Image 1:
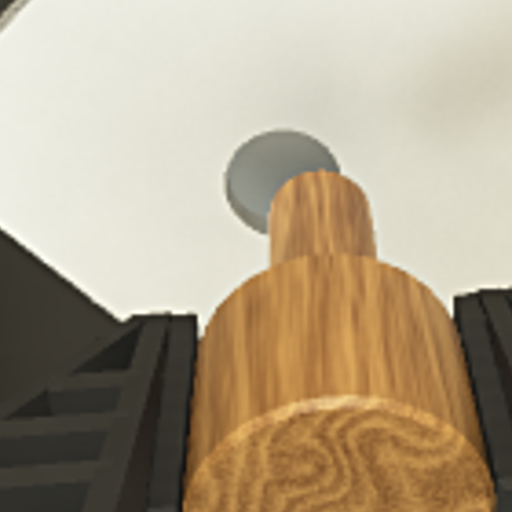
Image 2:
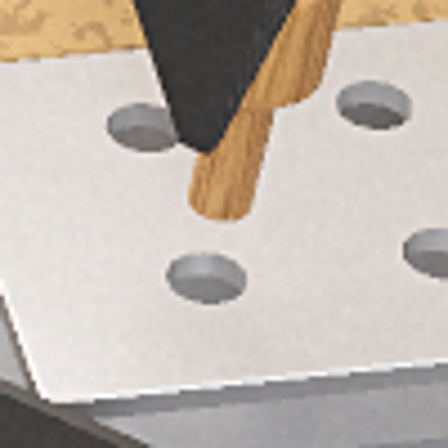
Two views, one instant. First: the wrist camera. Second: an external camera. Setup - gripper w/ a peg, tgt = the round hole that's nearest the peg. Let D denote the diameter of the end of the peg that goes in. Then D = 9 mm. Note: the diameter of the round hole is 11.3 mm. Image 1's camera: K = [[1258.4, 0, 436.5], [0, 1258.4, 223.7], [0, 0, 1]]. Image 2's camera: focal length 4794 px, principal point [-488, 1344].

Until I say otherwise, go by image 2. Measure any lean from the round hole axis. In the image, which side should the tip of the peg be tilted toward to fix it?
Right

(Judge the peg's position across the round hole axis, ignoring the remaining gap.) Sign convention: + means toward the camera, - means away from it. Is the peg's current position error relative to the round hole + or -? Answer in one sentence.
The error is -.

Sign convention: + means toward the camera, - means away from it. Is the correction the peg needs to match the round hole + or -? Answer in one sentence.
The correction is +.

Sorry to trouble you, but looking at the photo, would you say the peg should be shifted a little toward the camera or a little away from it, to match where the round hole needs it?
toward
